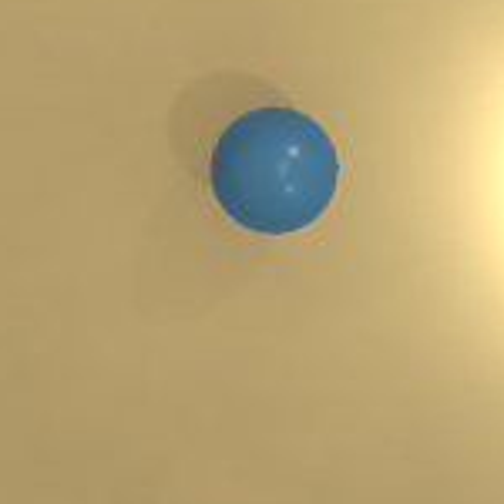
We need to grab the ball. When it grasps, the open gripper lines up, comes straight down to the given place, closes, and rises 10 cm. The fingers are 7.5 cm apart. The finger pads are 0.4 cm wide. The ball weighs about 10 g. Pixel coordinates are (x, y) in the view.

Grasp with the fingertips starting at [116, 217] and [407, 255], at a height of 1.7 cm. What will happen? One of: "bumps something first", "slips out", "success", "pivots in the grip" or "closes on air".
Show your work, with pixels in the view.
Way in: clear.
The fingers overlap it by 0.3 cm from their tips.
They meet a corner or a slope.
That's too steep for friction to hold.
Answer: slips out
